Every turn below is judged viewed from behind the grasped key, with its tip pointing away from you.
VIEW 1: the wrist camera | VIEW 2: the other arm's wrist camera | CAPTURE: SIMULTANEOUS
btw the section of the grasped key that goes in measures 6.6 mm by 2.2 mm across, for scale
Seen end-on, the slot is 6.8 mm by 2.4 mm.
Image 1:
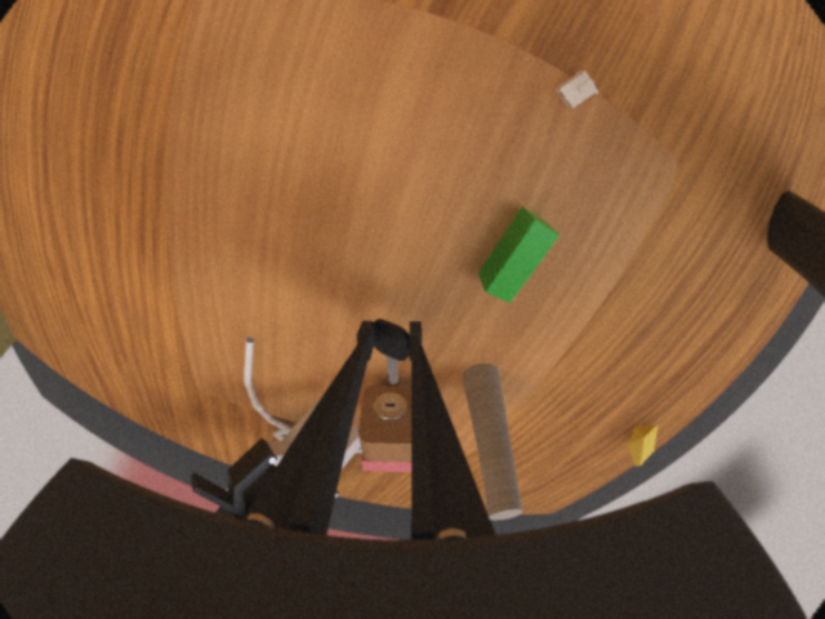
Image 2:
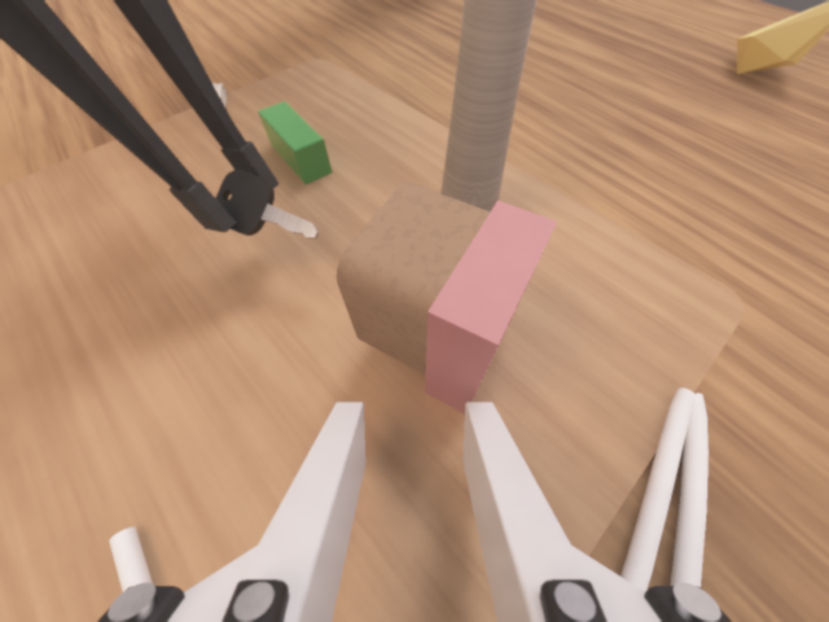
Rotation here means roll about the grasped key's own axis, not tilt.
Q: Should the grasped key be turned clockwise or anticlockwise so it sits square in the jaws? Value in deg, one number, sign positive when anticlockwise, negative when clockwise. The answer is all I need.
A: 30
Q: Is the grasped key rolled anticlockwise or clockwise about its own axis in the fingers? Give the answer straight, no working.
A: Clockwise
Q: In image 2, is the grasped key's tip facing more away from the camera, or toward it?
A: Toward
